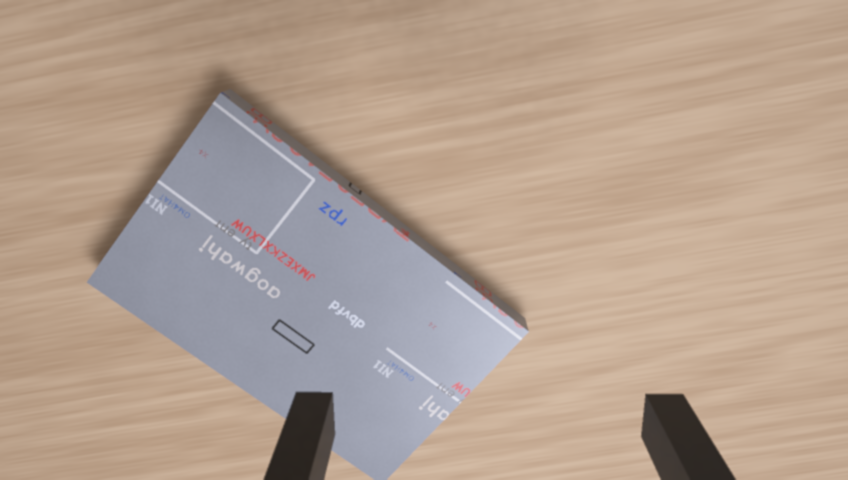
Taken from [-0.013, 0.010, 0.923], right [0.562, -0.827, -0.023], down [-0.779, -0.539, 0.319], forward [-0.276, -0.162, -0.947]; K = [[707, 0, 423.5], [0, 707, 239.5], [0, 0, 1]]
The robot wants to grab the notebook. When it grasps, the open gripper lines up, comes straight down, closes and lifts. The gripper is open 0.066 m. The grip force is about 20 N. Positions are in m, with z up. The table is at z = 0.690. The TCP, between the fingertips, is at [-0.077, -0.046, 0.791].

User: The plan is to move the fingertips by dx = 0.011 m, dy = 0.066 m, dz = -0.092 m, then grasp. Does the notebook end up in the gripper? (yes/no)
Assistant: no
